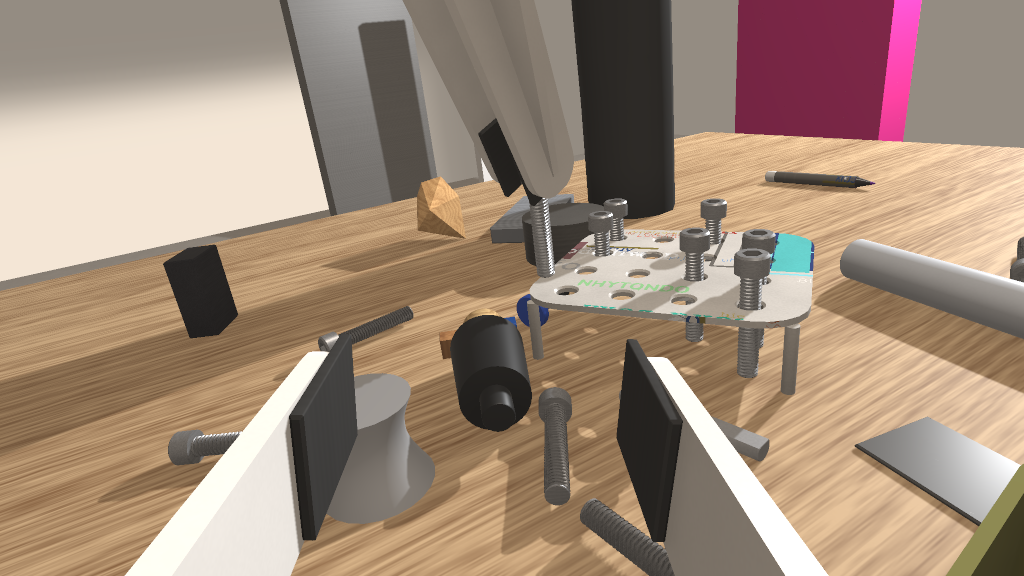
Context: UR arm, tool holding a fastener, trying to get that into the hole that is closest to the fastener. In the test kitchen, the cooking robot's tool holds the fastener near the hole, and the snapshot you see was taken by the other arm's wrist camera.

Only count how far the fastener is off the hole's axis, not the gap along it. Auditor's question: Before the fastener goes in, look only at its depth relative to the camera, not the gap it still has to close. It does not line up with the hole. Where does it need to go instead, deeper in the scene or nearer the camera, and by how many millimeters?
Deeper in the scene, 2.8 mm

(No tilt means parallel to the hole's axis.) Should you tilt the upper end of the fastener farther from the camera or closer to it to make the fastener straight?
farther

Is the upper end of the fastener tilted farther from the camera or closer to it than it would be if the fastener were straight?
closer

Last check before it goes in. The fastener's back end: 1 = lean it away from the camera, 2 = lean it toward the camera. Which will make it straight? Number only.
1

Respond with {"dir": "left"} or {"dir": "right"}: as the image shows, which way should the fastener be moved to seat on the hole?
{"dir": "right"}
